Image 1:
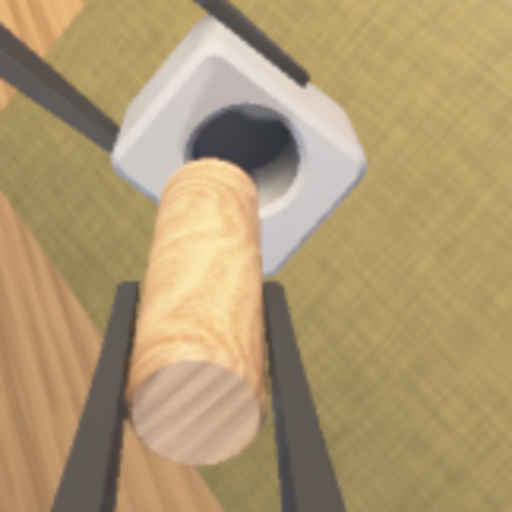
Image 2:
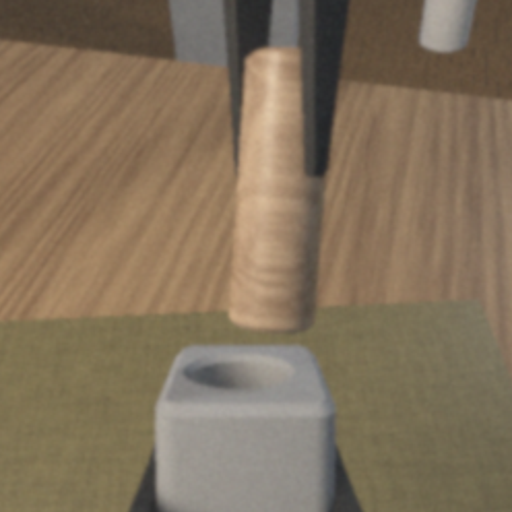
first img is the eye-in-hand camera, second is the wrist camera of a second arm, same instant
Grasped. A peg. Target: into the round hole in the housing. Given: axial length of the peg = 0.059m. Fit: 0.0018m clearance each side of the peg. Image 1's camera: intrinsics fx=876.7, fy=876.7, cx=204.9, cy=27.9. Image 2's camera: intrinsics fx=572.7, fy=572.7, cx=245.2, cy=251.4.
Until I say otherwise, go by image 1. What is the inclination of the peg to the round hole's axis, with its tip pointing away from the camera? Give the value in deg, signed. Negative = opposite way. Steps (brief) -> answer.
If it were straight, the peg would be seen about 24° from end-on
It's seen about 28° from end-on
Its tail end leans 28 - 24 = 4° away from the camera, so its tip points towards the camera
=> -4
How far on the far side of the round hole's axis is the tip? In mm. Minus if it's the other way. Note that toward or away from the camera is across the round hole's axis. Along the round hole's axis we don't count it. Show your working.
Image 1: tip at (210, 201), round hole at (245, 162)
Image 2: tip at (271, 324), round hole at (239, 369)
Let g be the gap along the axis, d the offset away from image 1's camera, and s the offset to the right in image 1
s ≈ -7.5 mm
In image 1 it looks 7.1 mm out along the axis: 0.37 g + 0.93 d + 0.05 s = 7.1
In image 2 it looks 10.0 mm out along the axis: 0.95 g + 0.2 d + 0.24 s = 10.0
Solving: g = 11.7 mm, d = 3.4 mm
=> 3.4
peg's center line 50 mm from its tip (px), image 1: (198, 369)
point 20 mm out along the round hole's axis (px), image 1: (248, 202)
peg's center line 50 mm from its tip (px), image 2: (287, 100)
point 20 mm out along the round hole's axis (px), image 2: (239, 285)
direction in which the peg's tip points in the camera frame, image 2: [-0.07, 0.99, 0.09]
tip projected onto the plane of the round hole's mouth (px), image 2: (271, 374)
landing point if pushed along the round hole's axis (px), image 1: (210, 178)
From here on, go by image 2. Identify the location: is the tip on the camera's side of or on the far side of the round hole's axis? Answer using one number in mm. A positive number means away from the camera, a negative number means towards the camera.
-3.4
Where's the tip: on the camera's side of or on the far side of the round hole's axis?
camera's side
